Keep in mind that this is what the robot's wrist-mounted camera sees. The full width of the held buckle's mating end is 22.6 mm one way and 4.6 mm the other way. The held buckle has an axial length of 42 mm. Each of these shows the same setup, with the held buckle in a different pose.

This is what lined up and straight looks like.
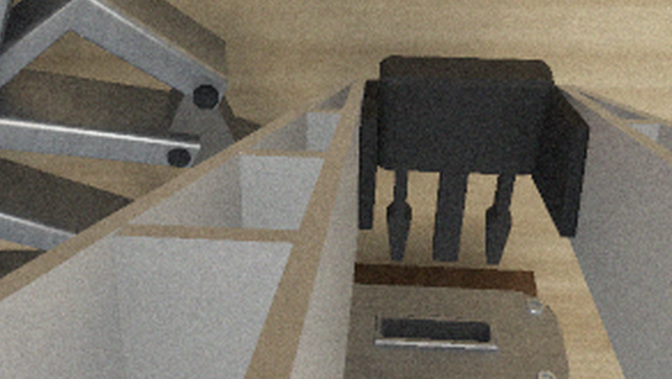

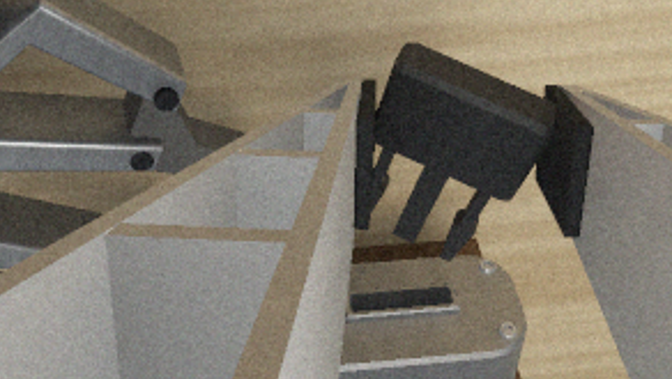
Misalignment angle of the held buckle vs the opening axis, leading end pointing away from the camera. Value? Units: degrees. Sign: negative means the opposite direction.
10
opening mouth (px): [400, 299]
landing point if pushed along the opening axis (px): [400, 316]
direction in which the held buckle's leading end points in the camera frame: [-0.21, 0.60, 0.77]

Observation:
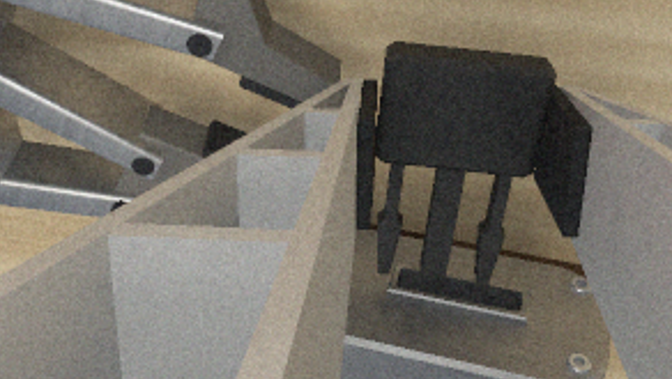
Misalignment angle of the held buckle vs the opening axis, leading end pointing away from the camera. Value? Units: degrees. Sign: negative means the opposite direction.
-10
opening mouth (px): [459, 289]
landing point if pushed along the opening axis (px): [430, 283]
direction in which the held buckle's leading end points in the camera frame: [-0.09, 0.87, 0.48]

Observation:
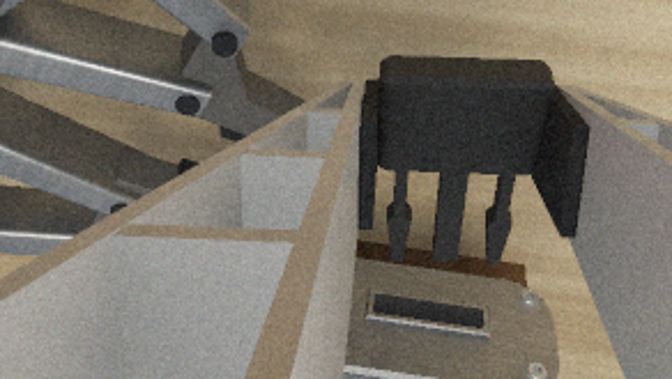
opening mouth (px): [428, 310]
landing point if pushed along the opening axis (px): [428, 311]
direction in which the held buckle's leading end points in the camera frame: [0.00, 0.76, 0.65]

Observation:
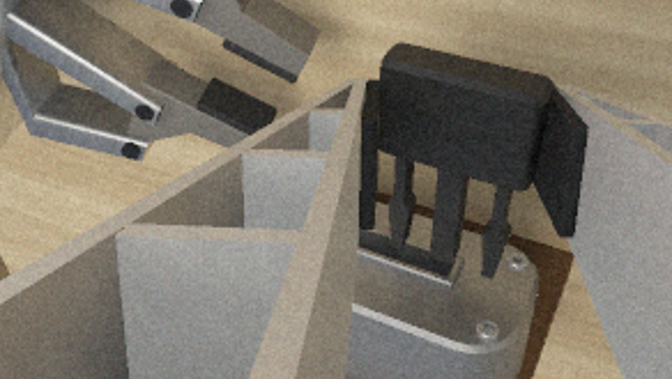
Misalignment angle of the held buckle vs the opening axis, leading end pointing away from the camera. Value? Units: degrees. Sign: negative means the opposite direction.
1
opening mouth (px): [397, 250]
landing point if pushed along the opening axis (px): [443, 267]
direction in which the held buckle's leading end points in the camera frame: [0.00, 0.76, 0.65]

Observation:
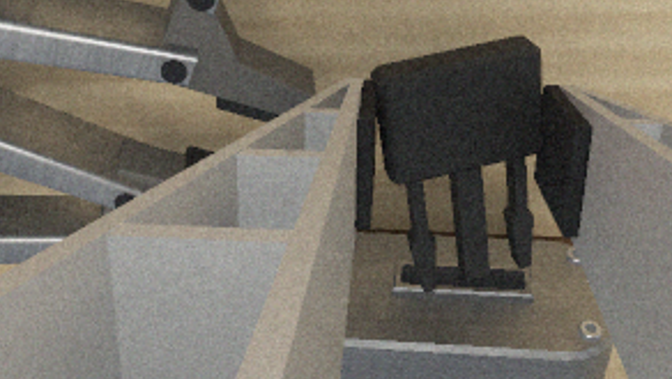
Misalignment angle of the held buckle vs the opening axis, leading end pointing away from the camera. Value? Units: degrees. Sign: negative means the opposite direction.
-8
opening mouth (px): [462, 276]
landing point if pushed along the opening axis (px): [473, 283]
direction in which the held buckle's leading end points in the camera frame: [0.15, 0.87, 0.46]

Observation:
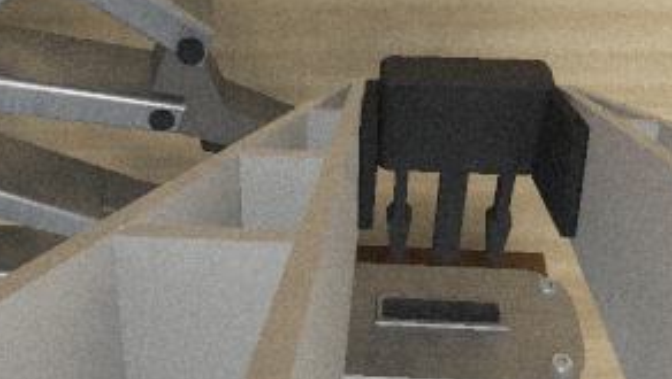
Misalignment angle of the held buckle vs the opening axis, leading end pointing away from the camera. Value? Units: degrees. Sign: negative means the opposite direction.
0
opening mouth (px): [440, 310]
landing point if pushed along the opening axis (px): [440, 292]
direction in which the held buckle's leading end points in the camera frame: [0.00, 0.76, 0.65]

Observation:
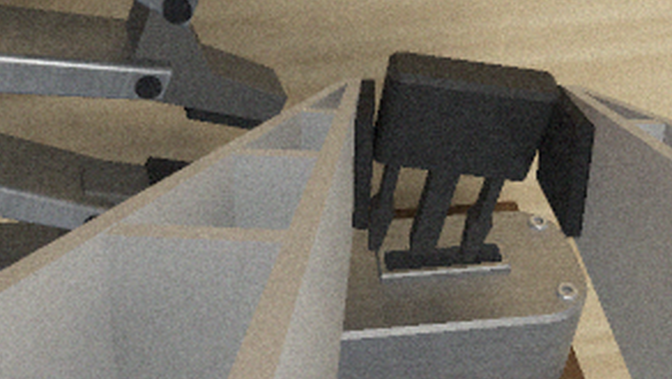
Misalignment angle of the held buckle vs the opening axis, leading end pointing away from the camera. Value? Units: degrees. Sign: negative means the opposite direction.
2
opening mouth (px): [442, 256]
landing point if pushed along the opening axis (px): [419, 260]
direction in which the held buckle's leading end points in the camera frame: [-0.13, 0.72, 0.68]
